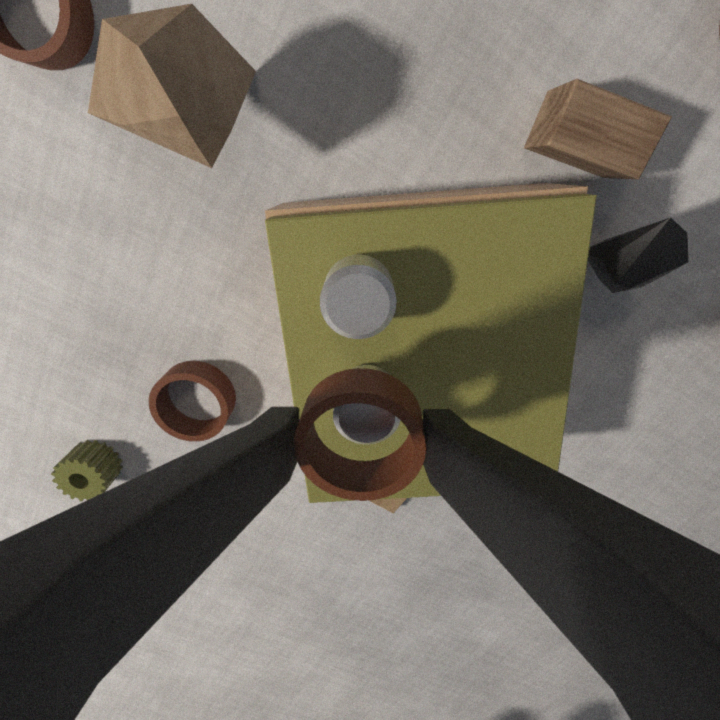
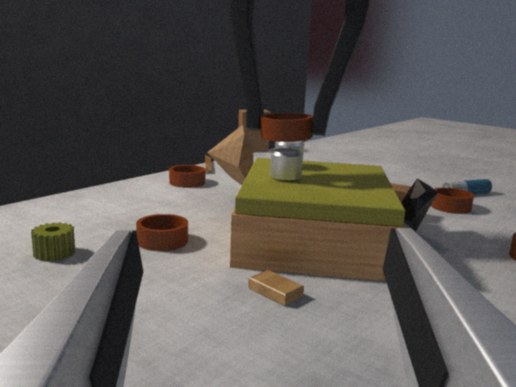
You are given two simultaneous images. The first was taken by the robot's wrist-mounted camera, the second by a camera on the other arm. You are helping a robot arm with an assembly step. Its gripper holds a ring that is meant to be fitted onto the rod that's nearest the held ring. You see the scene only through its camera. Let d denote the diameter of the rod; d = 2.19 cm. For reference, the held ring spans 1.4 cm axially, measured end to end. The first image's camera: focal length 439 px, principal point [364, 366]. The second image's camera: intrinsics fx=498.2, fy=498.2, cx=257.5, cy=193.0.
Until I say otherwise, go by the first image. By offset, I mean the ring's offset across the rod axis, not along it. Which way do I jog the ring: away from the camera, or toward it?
away
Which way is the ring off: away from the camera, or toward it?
toward
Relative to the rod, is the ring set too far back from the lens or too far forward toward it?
Too far forward toward the lens, 4.5 mm.
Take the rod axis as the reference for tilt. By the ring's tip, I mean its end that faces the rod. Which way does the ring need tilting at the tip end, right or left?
Left
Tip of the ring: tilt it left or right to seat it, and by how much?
Left by 3°
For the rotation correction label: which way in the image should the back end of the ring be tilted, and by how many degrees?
Right, 3°
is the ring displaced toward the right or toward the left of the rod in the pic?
toward the left
